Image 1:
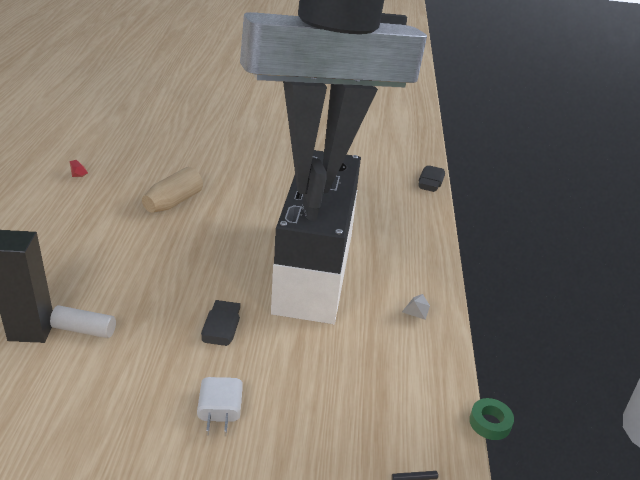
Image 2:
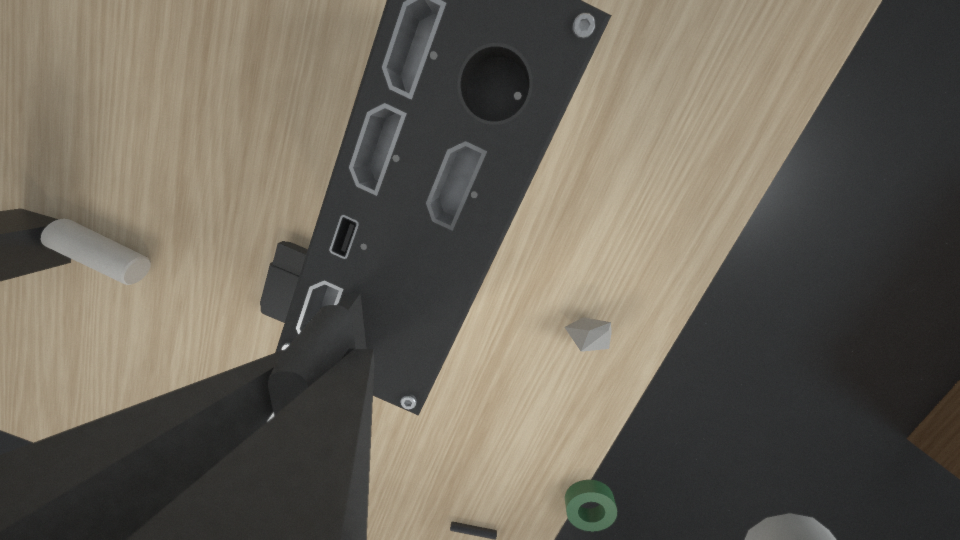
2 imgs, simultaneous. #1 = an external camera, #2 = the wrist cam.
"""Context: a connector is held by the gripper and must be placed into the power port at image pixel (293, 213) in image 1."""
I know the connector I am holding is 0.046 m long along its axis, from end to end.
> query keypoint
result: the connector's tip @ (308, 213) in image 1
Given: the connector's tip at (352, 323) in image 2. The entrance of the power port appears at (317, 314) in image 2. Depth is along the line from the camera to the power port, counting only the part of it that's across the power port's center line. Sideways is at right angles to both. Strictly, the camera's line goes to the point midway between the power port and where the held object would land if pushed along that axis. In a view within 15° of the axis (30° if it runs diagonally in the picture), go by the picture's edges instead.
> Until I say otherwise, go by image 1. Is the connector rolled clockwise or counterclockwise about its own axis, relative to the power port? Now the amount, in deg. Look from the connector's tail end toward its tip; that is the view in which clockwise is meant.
24° counterclockwise
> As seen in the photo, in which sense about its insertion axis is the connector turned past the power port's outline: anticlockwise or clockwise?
anticlockwise
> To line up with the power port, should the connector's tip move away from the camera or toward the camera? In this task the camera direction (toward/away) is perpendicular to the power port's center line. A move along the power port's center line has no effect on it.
Toward
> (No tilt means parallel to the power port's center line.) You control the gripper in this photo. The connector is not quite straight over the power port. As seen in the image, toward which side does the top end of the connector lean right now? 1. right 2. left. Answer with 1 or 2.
1
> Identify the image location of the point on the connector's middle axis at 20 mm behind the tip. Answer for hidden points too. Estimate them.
(312, 193)
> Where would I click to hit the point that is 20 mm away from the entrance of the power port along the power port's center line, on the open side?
(294, 193)
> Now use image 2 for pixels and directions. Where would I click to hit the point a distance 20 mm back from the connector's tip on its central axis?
(332, 355)
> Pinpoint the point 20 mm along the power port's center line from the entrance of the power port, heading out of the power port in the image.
(285, 341)
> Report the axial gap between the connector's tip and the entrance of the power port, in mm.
1.0
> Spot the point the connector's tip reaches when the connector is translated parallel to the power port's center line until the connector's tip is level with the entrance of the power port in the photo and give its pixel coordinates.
(353, 322)
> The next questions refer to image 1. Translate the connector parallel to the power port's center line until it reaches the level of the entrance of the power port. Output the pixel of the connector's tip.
(308, 214)
